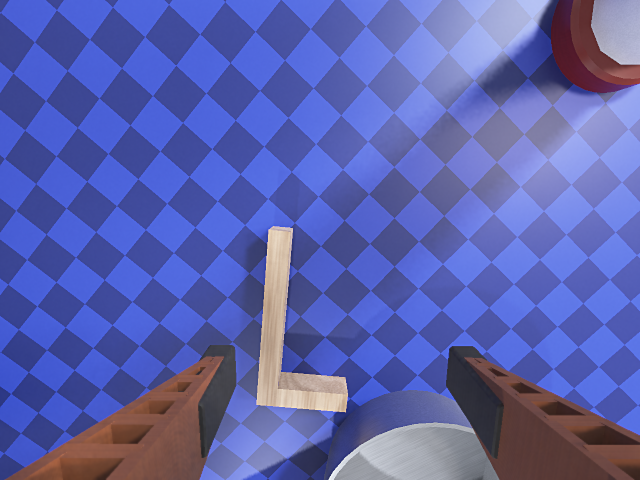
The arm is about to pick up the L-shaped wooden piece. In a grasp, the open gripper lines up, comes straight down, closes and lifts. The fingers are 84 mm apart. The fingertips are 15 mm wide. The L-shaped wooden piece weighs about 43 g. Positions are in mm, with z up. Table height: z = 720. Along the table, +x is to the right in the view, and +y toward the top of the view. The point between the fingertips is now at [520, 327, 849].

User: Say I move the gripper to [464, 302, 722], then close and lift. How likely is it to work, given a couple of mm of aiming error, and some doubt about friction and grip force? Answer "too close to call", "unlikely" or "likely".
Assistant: likely

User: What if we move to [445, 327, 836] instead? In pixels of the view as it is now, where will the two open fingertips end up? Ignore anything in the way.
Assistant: [73, 349] and [264, 350]

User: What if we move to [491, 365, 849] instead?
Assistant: [152, 273] and [375, 274]
